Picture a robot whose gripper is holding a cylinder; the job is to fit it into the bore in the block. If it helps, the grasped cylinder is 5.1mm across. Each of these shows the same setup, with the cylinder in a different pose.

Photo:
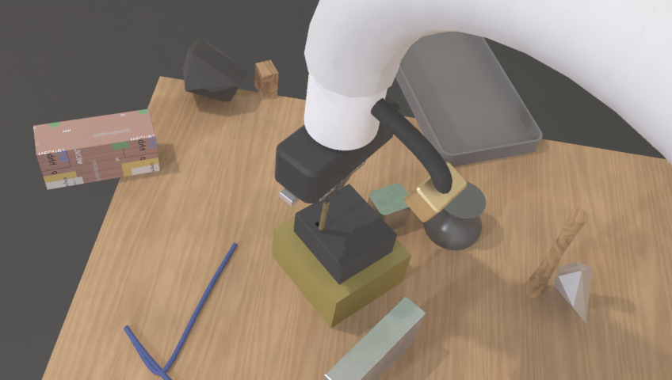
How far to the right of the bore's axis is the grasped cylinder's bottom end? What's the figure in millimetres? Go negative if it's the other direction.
+3.6

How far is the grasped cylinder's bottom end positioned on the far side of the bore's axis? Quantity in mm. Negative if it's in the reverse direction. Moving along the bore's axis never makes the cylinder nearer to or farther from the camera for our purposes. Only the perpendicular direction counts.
-6.8

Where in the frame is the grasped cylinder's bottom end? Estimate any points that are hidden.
(321, 228)

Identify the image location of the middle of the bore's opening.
(318, 224)

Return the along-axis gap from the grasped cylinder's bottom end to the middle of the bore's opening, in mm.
4.1 mm

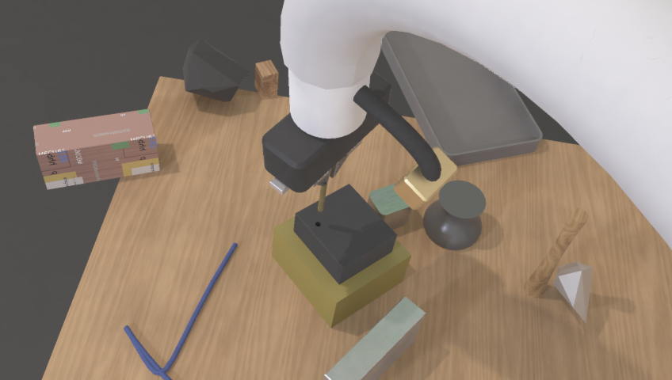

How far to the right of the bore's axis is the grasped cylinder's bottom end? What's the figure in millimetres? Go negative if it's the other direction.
0.0

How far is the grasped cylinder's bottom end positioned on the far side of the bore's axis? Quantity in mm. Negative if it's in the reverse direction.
0.0

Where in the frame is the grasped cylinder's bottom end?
(320, 209)

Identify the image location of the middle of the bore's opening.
(318, 224)

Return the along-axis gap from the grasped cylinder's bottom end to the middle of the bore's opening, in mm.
22.8 mm

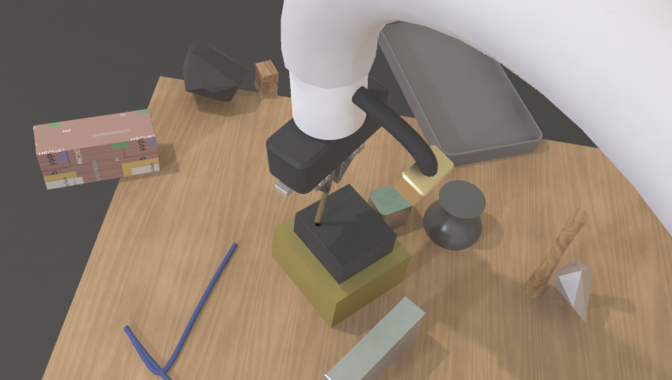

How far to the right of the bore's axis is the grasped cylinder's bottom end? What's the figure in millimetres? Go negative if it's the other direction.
-1.0

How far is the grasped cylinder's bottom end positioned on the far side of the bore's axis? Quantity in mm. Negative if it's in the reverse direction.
+0.8

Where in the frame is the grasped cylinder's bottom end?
(317, 220)

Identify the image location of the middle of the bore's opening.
(318, 224)

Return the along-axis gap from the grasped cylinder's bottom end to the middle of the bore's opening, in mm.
3.9 mm

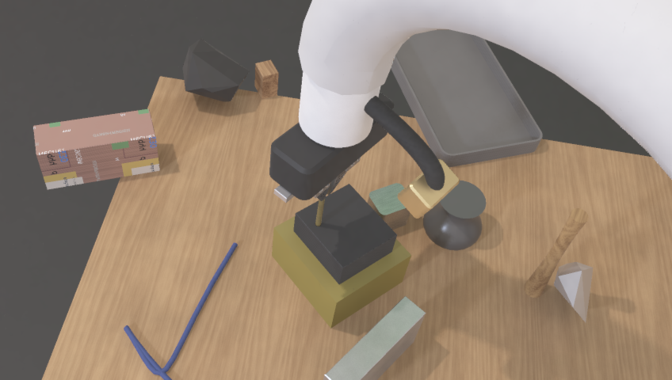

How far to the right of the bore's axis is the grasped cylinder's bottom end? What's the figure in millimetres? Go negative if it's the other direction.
0.0

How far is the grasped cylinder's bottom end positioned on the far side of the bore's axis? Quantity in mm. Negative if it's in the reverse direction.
0.0

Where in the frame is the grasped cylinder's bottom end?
(318, 223)

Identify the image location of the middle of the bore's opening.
(318, 224)

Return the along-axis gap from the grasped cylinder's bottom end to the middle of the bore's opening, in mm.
0.5 mm

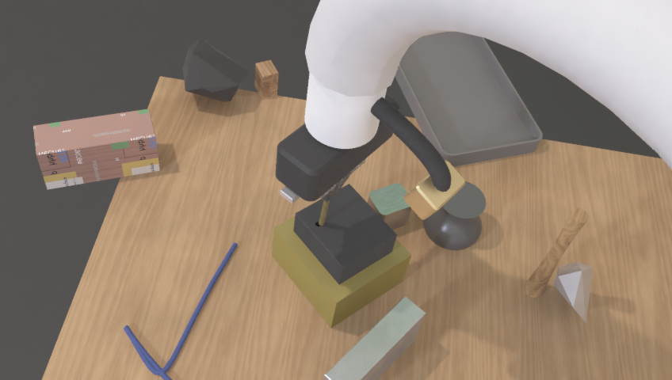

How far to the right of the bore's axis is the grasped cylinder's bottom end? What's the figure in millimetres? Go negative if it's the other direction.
+2.9

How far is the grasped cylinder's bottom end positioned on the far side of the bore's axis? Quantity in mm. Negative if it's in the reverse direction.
+1.2

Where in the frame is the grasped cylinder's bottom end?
(321, 223)

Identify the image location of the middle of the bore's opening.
(318, 224)

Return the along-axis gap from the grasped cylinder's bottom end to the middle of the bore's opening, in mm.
0.3 mm

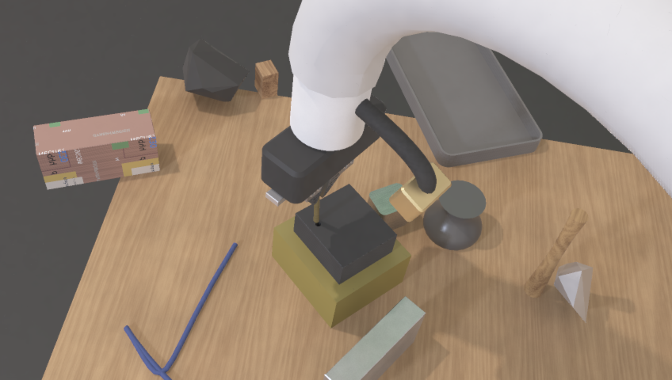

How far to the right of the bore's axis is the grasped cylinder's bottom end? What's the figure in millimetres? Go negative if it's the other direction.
-2.1

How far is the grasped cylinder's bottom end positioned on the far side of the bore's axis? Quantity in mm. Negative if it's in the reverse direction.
+2.9

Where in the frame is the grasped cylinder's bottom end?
(316, 220)

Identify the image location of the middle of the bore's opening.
(318, 224)

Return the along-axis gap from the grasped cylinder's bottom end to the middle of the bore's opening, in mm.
1.3 mm

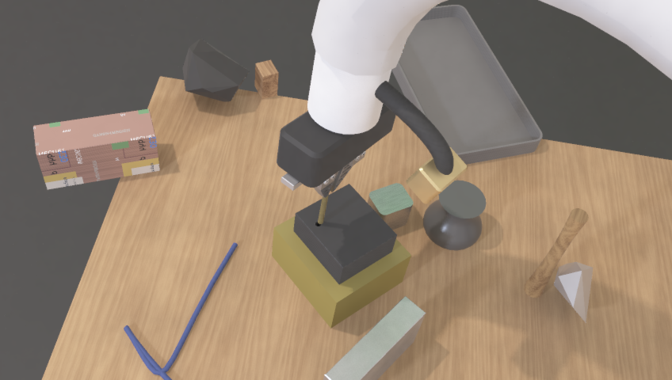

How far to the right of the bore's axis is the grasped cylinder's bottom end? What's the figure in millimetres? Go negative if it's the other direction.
+1.8

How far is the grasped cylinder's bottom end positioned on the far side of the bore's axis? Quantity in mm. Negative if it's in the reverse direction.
+1.4

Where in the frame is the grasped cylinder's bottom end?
(320, 221)

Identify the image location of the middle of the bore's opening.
(318, 224)

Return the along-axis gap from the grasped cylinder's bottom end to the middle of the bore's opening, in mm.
2.1 mm

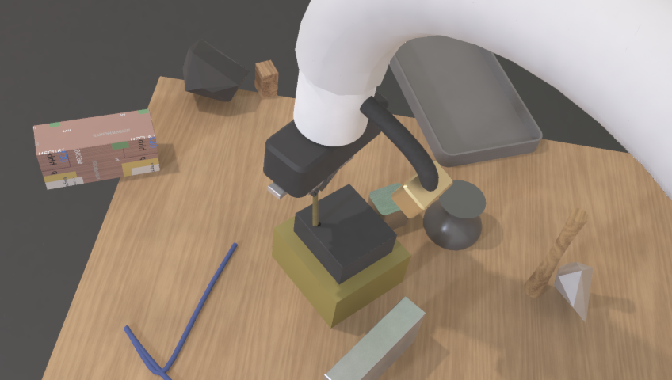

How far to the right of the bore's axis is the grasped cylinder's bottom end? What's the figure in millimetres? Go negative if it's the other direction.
-2.6

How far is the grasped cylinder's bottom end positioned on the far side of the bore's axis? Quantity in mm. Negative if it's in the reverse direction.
-1.4

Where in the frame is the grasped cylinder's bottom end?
(315, 223)

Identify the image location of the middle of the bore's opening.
(318, 224)

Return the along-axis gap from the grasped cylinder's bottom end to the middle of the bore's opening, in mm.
1.5 mm
